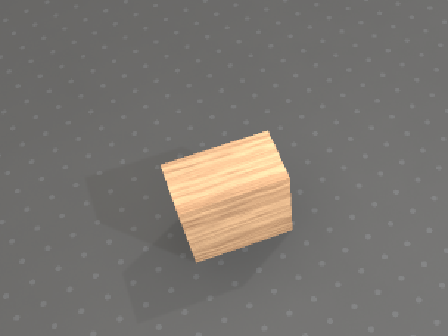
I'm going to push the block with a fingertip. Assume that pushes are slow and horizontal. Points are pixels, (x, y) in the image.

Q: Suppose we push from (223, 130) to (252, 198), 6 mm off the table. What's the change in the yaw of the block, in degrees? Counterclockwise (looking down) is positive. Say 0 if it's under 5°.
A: -41
